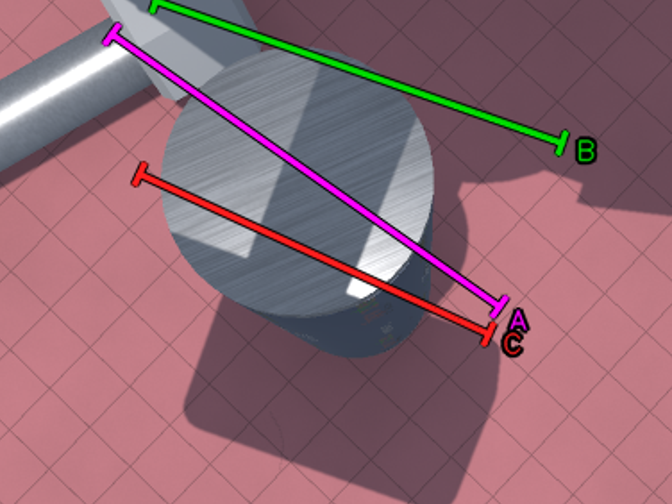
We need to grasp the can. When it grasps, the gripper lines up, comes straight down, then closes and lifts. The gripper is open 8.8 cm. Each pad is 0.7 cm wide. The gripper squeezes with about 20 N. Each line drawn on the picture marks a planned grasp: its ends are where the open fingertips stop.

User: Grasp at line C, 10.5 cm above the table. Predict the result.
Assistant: It's held firmly, and lifts cleanly.
